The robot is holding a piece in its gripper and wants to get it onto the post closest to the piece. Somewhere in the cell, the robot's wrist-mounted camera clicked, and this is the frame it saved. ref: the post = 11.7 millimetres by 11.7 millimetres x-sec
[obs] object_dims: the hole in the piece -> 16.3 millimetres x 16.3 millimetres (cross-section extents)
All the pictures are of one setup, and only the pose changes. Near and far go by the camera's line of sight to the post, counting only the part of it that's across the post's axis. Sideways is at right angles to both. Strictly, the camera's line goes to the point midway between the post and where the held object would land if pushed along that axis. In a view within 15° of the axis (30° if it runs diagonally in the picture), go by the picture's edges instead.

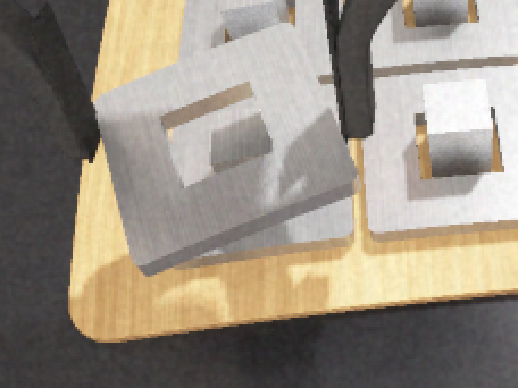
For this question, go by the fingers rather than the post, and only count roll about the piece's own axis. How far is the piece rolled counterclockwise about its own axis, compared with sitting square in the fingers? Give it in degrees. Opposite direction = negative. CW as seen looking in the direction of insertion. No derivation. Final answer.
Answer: 22
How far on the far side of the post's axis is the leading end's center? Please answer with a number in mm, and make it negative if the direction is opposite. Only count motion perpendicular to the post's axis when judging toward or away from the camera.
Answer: -10.3
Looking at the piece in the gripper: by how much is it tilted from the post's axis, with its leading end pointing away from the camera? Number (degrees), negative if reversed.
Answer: 1
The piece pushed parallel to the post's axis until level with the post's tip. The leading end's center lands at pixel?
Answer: (239, 182)

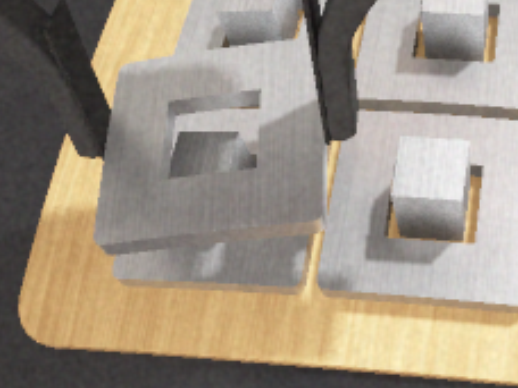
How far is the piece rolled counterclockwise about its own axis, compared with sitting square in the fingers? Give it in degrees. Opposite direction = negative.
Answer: 4
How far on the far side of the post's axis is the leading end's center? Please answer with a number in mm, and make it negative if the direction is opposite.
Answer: -3.1
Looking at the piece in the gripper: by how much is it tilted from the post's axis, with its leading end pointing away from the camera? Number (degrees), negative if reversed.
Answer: -1
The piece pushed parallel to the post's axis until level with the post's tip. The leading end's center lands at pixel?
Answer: (224, 160)
